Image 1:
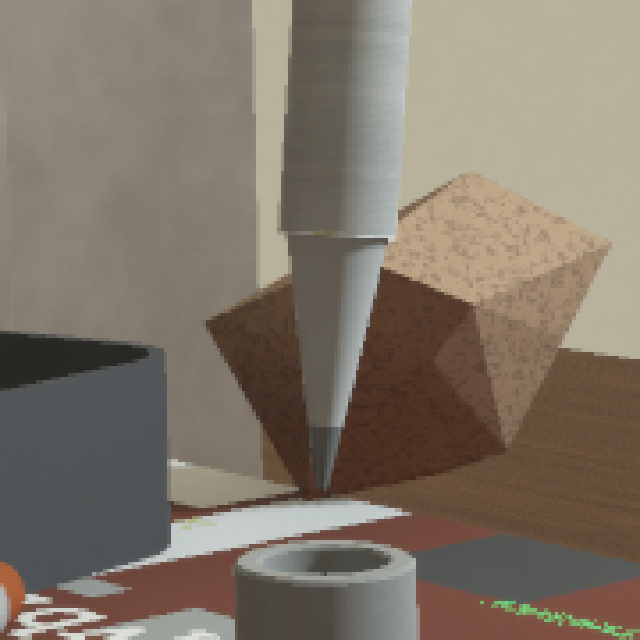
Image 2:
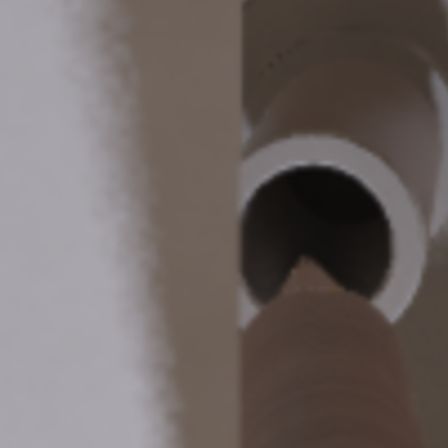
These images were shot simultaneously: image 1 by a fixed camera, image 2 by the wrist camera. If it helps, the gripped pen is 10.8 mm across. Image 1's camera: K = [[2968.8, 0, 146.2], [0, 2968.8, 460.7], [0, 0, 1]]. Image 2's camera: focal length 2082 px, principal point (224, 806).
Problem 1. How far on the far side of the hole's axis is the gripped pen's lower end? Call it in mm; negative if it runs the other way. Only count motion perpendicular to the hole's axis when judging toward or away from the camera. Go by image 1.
0.1
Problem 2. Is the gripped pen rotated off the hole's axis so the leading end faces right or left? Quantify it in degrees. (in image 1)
Left, 5 degrees
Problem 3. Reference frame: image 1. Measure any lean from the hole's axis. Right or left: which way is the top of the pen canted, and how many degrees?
Right, 5 degrees
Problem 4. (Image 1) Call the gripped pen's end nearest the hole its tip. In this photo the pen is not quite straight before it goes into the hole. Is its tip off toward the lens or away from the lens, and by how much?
Toward the lens, 7°
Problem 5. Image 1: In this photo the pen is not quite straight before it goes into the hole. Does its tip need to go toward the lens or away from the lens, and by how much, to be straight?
Away from the lens, 7°
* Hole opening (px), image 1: (324, 559)
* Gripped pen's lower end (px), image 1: (321, 487)
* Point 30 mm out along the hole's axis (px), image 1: (319, 234)
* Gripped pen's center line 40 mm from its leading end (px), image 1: (349, 48)
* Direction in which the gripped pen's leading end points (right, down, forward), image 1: [-0.06, 1.00, 0.08]
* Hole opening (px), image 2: (312, 246)
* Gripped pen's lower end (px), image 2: (305, 264)
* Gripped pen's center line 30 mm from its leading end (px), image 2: (322, 411)
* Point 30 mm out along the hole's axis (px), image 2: (269, 354)
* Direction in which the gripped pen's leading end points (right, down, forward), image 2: [0.00, -0.51, 0.86]
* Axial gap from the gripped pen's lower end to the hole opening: 6.7 mm
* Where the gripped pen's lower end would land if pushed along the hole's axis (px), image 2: (314, 243)
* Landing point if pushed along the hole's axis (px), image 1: (322, 559)
